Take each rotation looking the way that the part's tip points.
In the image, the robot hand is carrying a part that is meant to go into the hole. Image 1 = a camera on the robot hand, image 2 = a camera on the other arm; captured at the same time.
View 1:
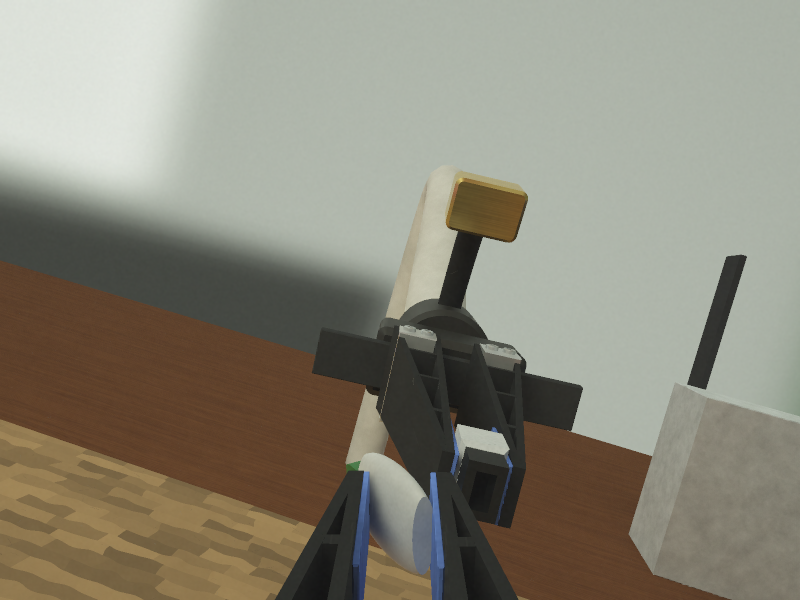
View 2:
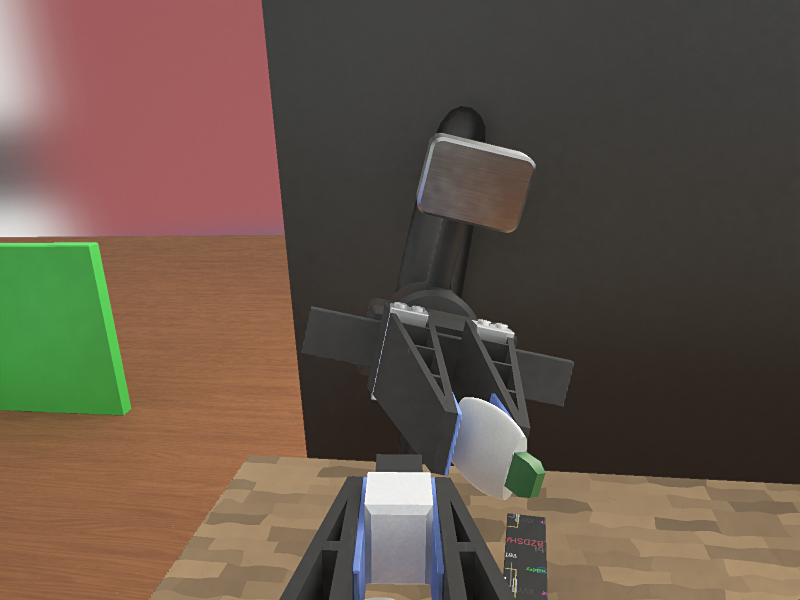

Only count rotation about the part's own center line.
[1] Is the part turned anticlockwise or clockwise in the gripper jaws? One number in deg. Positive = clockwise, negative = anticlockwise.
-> -2

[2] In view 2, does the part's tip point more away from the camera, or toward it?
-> toward

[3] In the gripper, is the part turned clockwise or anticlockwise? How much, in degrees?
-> 2° anticlockwise
